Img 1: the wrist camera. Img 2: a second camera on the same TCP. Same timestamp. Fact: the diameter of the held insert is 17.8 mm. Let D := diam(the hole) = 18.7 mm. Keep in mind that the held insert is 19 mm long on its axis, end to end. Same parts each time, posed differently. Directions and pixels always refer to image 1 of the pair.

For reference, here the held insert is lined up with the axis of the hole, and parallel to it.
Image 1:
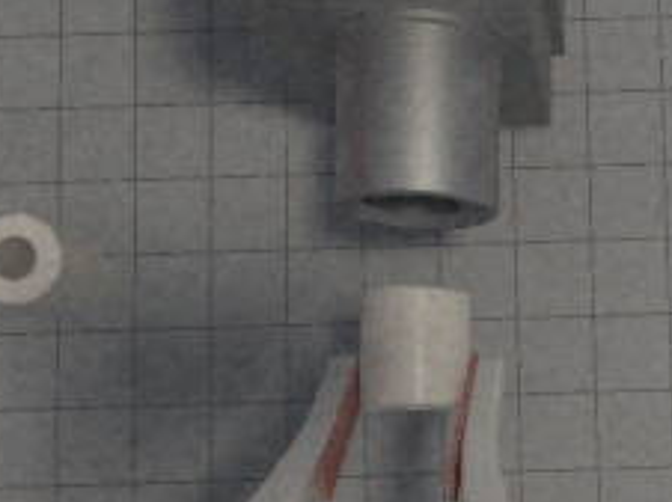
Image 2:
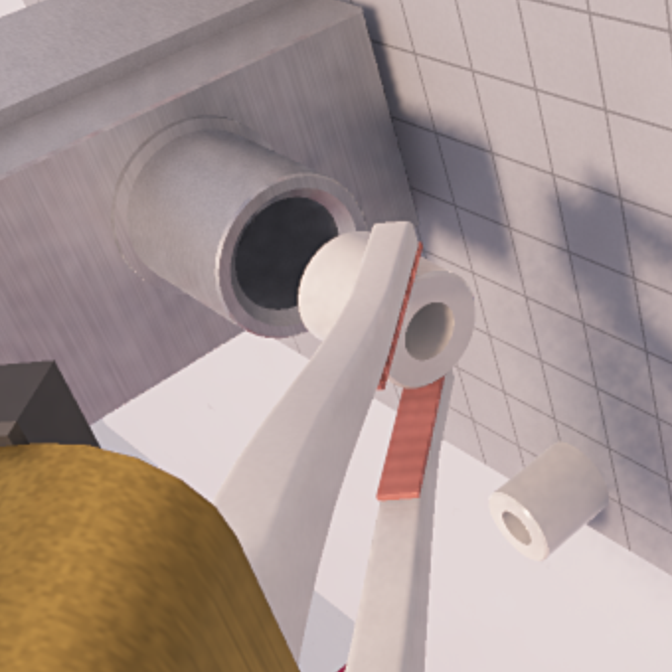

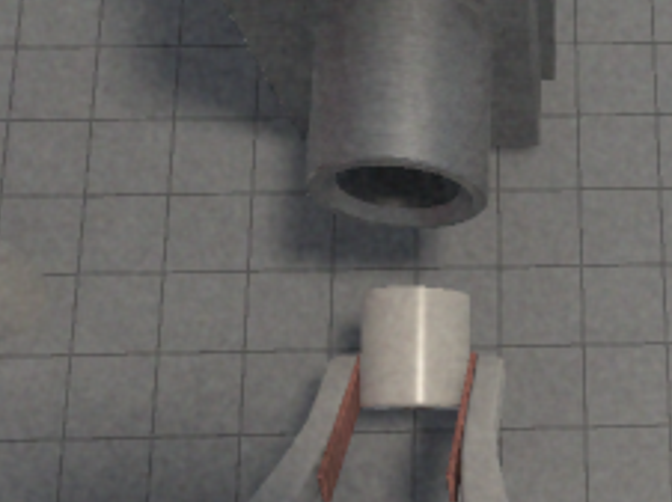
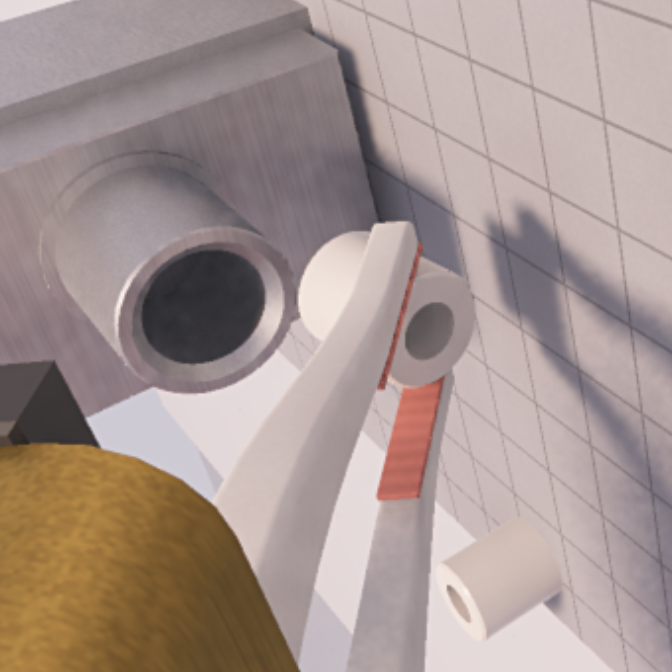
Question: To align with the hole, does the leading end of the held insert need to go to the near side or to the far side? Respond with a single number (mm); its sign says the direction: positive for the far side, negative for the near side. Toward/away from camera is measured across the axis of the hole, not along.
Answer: -17.7
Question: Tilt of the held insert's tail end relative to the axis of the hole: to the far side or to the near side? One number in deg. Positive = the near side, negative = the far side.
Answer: -8
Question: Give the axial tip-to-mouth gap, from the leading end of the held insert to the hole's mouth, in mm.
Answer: 9.9
